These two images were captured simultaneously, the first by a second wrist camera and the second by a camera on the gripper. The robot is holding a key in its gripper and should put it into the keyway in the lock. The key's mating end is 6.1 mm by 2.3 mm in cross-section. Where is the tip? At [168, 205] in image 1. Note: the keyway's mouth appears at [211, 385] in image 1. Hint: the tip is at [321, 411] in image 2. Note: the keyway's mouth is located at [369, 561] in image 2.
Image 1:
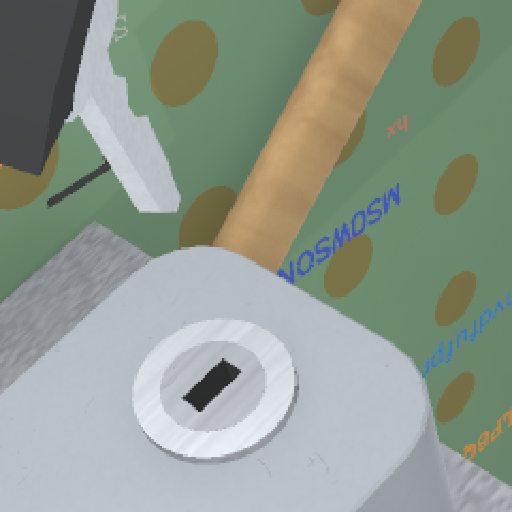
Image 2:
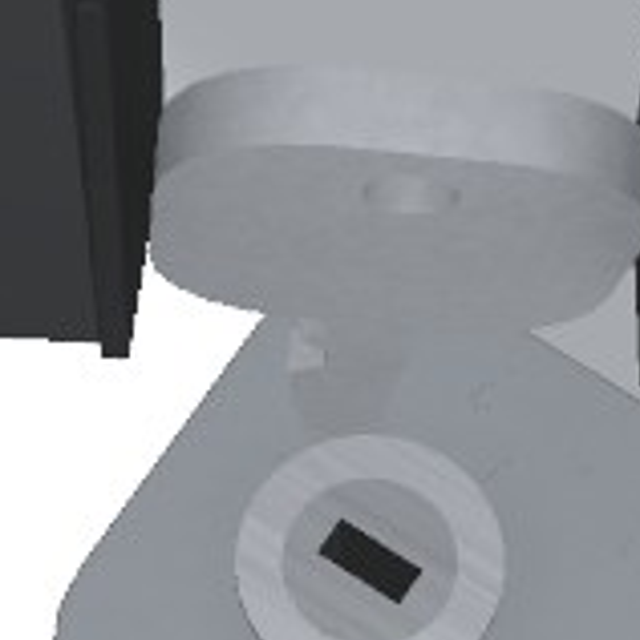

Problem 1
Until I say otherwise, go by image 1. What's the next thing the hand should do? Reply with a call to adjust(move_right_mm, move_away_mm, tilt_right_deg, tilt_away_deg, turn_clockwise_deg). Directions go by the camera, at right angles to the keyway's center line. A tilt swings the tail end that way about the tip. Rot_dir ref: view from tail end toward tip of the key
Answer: adjust(-3.1, -2.2, 6, 3, 30)

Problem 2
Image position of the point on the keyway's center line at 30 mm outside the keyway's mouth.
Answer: [134, 206]

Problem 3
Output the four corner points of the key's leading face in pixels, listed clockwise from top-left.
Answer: [159, 198], [181, 197], [176, 212], [155, 212]

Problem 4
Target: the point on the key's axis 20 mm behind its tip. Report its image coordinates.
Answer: [89, 71]

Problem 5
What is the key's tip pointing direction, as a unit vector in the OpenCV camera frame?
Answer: [0.45, 0.61, 0.65]

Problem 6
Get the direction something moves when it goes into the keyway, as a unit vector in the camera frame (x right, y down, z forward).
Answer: [0.37, 0.69, 0.62]

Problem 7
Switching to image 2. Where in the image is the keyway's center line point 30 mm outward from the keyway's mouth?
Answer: [383, 416]

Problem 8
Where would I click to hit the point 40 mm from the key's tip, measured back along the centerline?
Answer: [422, 132]

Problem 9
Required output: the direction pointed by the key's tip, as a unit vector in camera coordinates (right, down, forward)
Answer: [-0.09, 0.20, 0.97]

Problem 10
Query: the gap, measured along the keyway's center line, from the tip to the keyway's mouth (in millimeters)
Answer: 26.3 mm

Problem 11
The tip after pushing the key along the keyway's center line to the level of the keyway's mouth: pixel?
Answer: [319, 538]

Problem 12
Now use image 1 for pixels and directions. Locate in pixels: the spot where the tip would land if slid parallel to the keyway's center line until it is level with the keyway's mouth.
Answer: [231, 360]
